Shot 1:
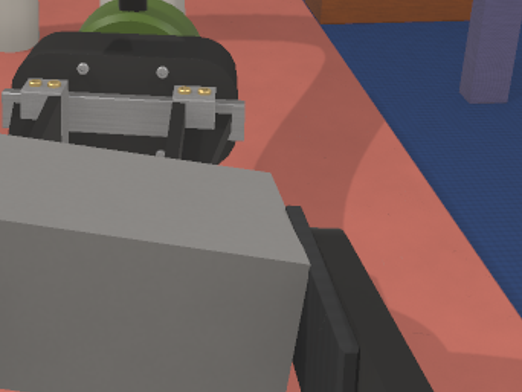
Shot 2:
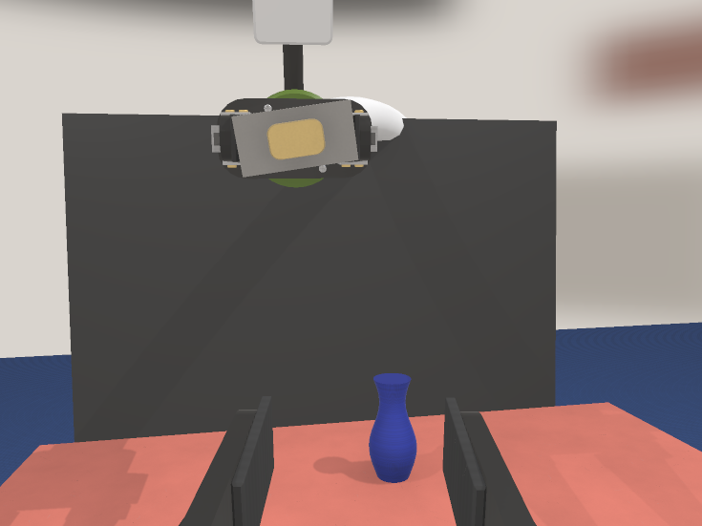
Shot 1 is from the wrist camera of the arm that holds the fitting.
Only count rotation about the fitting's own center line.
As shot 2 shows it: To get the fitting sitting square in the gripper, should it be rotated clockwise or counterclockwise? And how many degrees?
Clockwise, 8.2°
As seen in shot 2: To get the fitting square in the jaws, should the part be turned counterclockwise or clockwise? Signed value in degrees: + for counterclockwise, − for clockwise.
-8.2
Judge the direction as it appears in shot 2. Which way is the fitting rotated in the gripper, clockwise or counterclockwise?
Counterclockwise
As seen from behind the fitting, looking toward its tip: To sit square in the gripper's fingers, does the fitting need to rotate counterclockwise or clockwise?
Counterclockwise
